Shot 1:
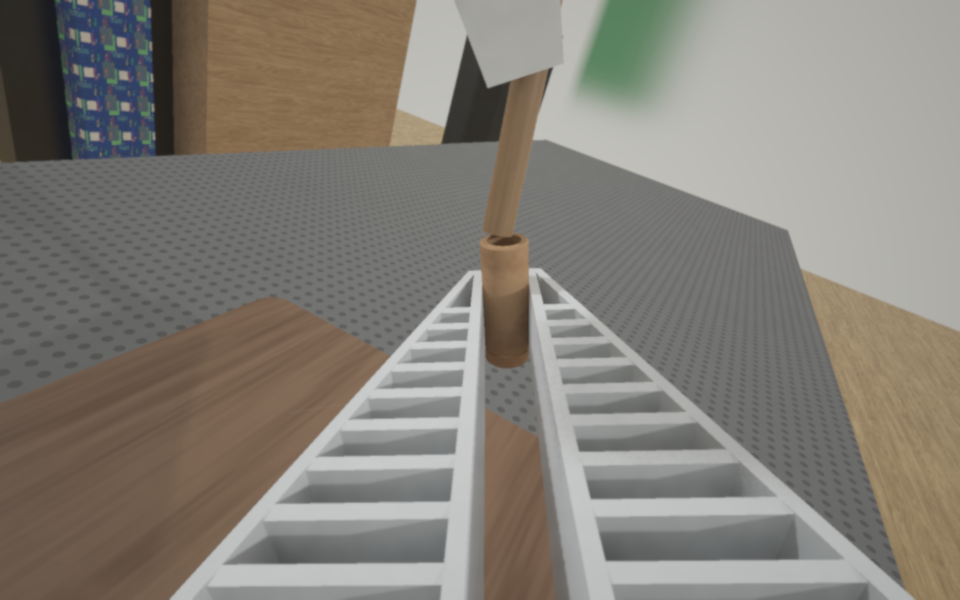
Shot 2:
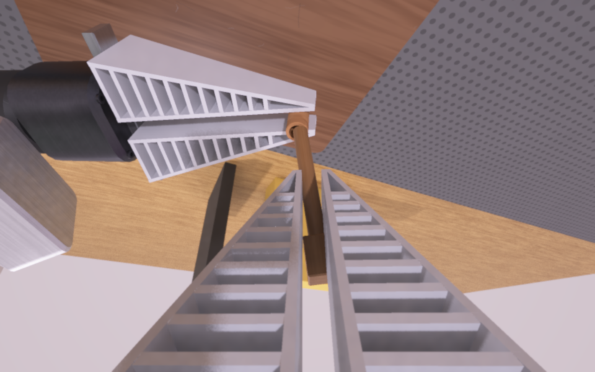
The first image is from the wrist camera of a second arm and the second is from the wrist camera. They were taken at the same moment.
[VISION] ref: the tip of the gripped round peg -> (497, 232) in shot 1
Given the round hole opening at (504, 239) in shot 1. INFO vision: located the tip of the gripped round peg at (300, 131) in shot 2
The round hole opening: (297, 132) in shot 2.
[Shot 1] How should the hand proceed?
Swing the gripped round peg's rear end 13.4 degrees left and 9.1 degrees to the near side, pivoting on its tip. Shift the gripped round peg 1.5 mm right and 1.7 mm to the near side. Then slide it straight in.
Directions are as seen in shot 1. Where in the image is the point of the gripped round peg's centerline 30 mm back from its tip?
(525, 91)
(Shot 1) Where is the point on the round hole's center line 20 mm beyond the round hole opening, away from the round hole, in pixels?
(501, 148)
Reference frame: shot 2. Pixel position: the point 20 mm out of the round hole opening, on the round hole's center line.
(294, 157)
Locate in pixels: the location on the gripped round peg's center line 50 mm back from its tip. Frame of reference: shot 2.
(315, 223)
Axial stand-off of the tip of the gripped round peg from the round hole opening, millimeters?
1.1 mm
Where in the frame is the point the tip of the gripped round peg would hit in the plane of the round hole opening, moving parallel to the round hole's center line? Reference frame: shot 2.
(300, 129)
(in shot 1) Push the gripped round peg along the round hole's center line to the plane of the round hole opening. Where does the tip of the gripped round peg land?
(497, 237)
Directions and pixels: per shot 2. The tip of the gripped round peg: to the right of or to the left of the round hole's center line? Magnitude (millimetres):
right, 1.5 mm
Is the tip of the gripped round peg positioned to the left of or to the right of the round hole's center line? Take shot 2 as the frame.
right
